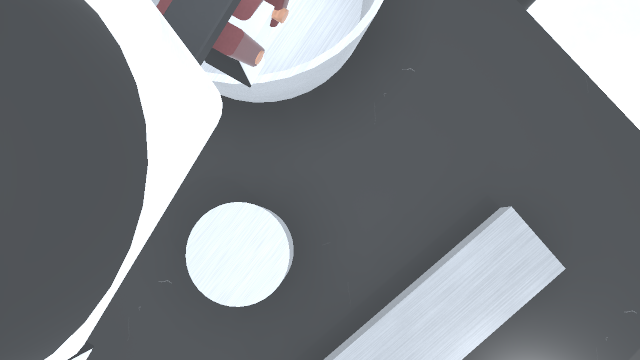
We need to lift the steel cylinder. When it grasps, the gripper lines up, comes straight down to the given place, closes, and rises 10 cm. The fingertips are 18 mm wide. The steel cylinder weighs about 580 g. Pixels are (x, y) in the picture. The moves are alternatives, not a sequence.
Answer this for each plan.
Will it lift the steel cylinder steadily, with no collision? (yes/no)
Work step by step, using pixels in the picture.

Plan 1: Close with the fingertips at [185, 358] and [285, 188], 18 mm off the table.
Way in: clear.
The fingers overlap it by 19 mm from their tips.
Width at the pads: 50 mm
Once gripped, the pads press on it head-on.
Weight: about 580 g
Center of mass: [243, 252], 2 mm horizontally from the middle of where it's gripped
The pads can hold that.
Answer: yes

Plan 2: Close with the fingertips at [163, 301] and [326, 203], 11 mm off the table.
Way in: clear.
The fingers overlap it by 27 mm from their tips.
Width at the pads: 49 mm
Once gripped, the pads press on it head-on.
Weight: about 580 g
Center of mass: [243, 252], 1 mm horizontally from the middle of where it's gripped
The pads can hold that.
Answer: yes
